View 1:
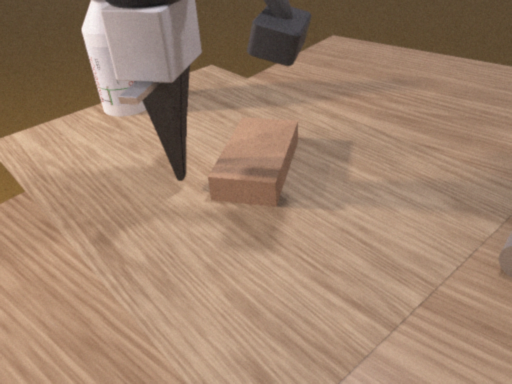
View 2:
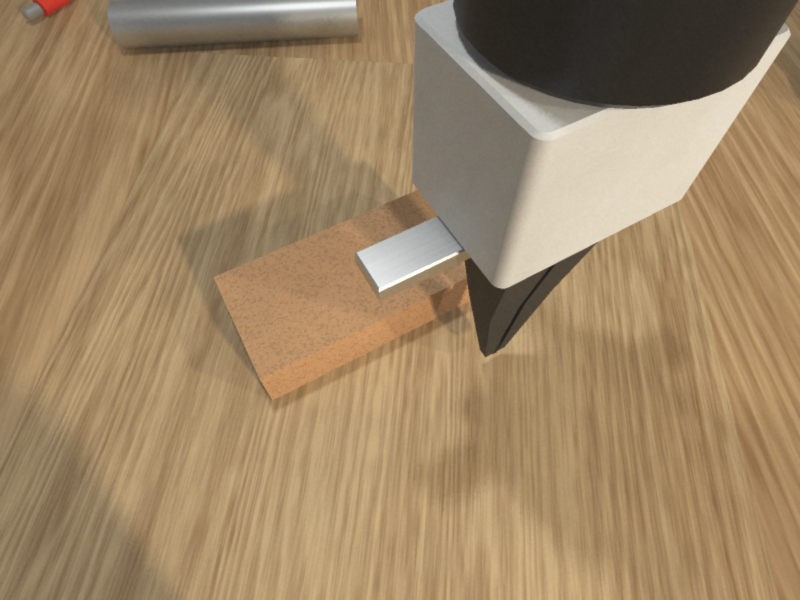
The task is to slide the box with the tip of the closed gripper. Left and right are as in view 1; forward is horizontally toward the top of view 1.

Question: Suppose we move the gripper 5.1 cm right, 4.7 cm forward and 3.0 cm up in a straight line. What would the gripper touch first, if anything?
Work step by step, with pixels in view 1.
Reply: Path of the gripper's tip: [182, 178] to [234, 125]
Height above the table: 1.0 cm to 4.0 cm
Nothing is in the way.
Answer: Nothing
